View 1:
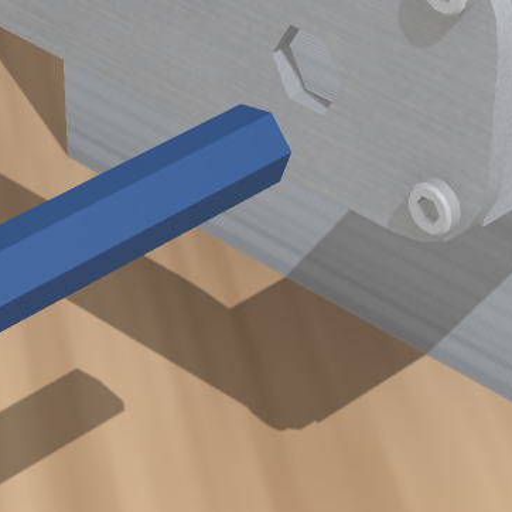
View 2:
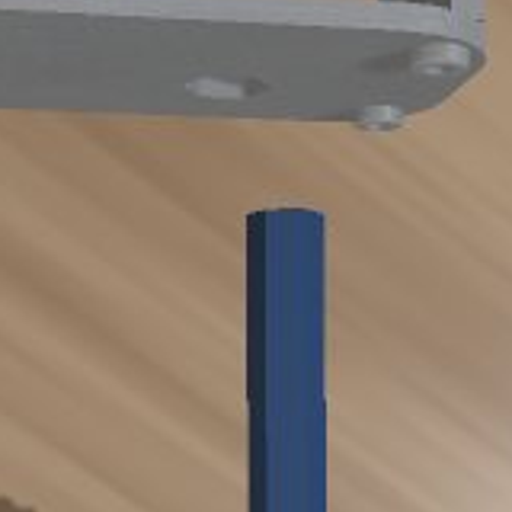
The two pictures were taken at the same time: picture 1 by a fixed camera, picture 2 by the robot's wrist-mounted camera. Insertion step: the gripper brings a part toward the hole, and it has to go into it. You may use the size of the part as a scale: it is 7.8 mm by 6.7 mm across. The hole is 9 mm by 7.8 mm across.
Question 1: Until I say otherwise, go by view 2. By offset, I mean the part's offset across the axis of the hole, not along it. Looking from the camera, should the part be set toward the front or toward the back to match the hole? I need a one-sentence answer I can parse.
It should be set toward the front.

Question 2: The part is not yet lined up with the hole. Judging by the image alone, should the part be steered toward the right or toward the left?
Toward the left

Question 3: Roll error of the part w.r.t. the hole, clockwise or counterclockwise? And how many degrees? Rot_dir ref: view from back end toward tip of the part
counterclockwise, 10 degrees

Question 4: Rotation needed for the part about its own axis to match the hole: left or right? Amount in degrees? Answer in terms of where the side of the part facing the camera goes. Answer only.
right, 10 degrees
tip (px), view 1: [260, 142]
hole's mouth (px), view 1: [306, 70]
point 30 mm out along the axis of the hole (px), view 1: [67, 188]
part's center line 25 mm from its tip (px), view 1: [51, 251]
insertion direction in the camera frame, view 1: [0.66, -0.43, 0.62]
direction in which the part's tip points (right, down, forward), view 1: [0.66, -0.43, 0.62]
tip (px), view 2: [285, 214]
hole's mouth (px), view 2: [227, 87]
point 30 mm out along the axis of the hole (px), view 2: [227, 393]
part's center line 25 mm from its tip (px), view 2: [286, 467]
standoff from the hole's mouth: 12.2 mm
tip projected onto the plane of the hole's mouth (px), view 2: [285, 90]
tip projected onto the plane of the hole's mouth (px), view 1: [352, 95]

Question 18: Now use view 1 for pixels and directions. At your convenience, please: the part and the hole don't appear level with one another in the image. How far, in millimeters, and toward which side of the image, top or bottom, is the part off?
Toward the bottom, 4.0 mm

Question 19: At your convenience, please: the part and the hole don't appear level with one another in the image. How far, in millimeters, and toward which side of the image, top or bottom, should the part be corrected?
Toward the top, 4.0 mm
